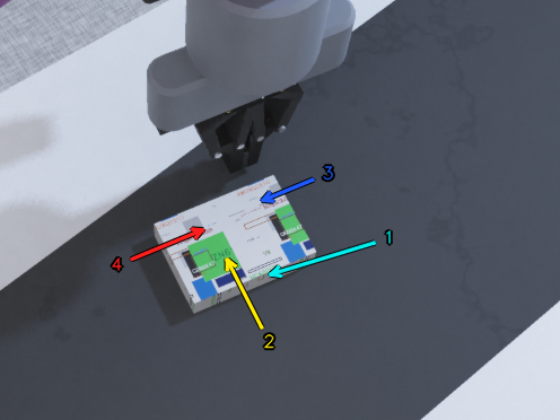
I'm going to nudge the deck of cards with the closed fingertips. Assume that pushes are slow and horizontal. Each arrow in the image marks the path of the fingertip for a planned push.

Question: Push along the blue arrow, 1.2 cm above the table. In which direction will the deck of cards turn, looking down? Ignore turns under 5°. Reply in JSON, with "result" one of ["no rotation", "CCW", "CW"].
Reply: {"result": "CCW"}
